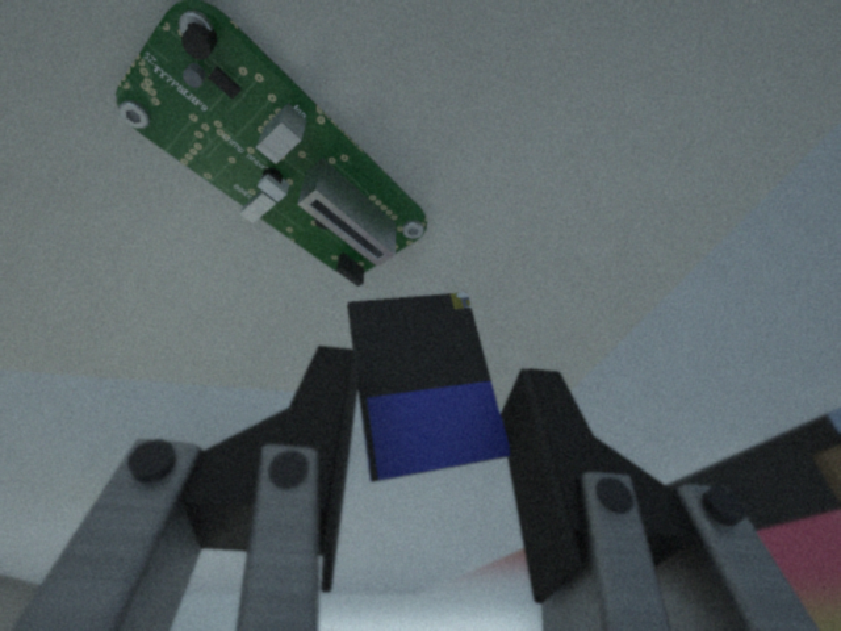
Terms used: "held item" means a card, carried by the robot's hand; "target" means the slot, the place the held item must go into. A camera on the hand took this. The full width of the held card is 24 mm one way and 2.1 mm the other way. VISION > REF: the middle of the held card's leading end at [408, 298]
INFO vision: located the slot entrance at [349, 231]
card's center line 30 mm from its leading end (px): [440, 456]
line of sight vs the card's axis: 63°
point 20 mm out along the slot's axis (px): [342, 289]
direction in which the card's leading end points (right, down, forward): [-0.18, -0.89, 0.42]
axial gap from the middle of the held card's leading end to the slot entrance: 31.8 mm
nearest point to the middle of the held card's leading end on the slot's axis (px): [337, 330]
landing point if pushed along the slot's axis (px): [407, 198]
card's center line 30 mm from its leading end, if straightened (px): [409, 449]
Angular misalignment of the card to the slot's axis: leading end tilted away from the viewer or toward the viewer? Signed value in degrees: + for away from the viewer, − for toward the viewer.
-12
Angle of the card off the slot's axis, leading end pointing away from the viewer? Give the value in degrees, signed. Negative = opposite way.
-12
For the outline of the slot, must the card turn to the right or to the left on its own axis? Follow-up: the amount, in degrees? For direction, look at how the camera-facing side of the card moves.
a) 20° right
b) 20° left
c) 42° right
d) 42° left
c
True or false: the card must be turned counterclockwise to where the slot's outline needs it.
False
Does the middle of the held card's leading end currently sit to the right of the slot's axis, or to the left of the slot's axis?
right
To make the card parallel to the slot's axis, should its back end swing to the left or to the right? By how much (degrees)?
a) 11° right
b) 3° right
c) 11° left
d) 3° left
c
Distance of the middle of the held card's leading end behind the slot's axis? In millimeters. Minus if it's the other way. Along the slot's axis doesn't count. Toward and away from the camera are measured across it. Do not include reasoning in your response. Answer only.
-12.2
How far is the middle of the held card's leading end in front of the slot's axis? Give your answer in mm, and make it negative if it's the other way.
12.2
